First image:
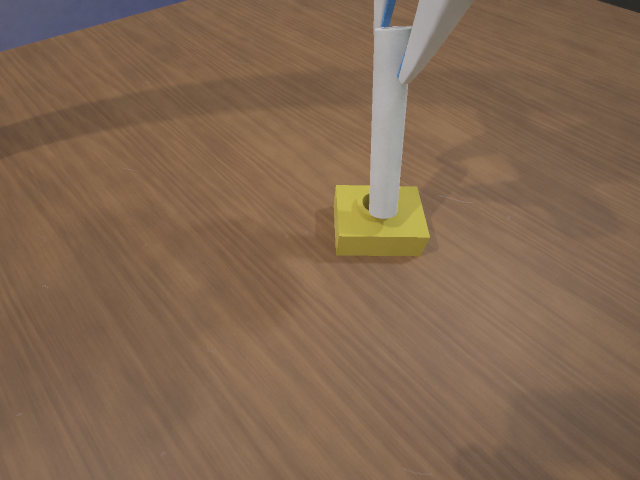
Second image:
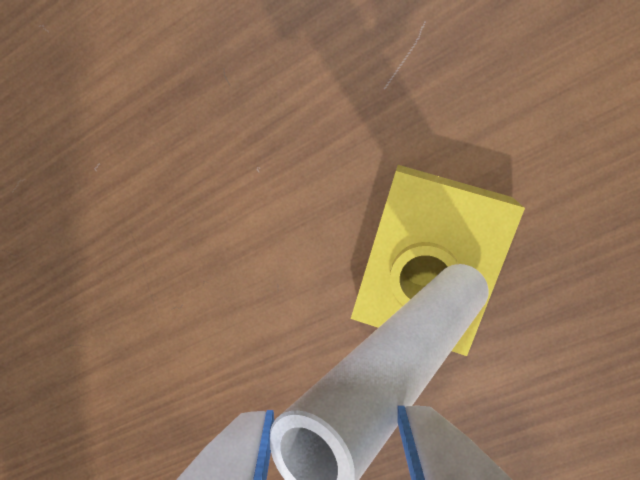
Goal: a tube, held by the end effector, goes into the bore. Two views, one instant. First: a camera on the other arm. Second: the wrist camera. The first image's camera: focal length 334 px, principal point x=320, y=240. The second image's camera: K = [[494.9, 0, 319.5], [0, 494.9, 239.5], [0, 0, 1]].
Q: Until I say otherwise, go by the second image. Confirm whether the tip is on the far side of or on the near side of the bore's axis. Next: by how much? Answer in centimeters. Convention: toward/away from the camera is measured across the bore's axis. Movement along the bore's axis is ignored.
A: far side, 0.4 cm

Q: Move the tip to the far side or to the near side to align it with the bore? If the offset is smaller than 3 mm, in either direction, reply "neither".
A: near side

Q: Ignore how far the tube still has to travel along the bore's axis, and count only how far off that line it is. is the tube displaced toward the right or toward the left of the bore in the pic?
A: toward the right

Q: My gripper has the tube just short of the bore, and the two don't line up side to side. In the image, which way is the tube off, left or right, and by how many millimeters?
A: Right, 13 mm

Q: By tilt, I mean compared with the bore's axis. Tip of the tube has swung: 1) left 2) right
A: 2

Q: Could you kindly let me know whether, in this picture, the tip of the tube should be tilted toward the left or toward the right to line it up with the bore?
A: The tip should be tilted toward the left.
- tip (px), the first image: x=383, y=211
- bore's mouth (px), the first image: x=375, y=202
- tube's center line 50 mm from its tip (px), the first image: x=386, y=143
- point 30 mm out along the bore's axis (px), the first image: x=383, y=173
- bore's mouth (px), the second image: x=425, y=280
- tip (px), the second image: x=461, y=289
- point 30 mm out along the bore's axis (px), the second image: x=427, y=308
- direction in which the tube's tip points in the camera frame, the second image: [0.51, -0.22, 0.83]
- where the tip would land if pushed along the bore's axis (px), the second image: x=460, y=284
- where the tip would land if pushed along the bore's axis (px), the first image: x=381, y=216

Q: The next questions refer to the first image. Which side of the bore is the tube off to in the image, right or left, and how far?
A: Right, 7 mm

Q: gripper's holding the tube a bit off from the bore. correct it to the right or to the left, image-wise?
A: to the left
